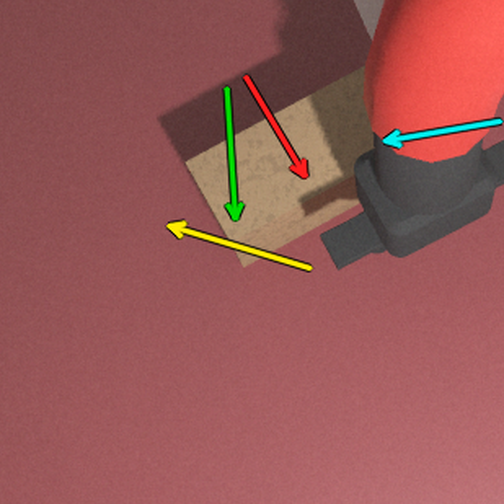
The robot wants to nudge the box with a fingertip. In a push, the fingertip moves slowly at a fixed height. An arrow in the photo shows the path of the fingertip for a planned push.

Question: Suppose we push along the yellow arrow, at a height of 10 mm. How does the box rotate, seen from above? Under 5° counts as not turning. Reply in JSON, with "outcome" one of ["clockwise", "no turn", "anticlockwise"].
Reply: {"outcome": "clockwise"}
